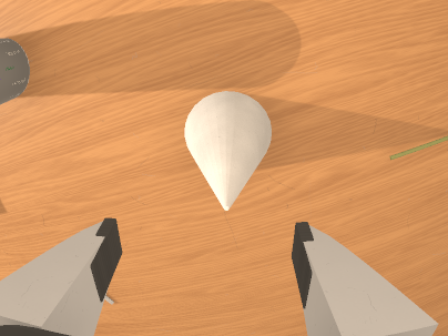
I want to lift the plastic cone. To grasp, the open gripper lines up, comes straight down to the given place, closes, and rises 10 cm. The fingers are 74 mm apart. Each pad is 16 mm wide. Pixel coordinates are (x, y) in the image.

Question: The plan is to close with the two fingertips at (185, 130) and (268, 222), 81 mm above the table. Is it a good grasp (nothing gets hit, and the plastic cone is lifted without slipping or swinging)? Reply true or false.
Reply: true
